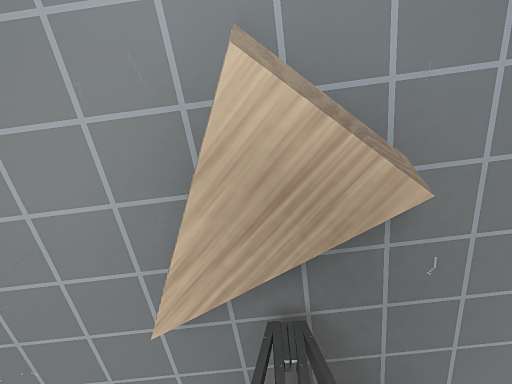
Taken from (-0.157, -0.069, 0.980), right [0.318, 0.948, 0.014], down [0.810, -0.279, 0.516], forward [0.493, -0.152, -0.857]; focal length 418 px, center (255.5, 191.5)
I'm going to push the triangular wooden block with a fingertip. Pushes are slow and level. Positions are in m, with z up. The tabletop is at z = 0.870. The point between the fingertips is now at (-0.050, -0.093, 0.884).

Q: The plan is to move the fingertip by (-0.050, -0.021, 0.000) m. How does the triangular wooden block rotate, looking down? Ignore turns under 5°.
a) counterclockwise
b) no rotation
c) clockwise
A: c
